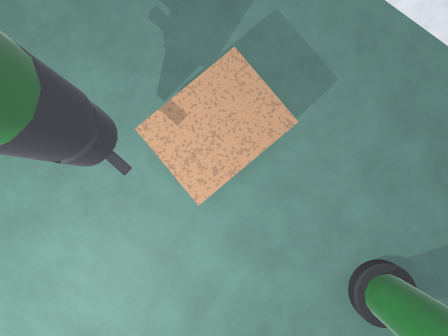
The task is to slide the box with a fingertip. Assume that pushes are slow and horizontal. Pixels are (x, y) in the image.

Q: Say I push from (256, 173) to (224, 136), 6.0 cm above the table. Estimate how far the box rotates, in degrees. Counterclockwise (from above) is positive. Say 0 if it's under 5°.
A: 0
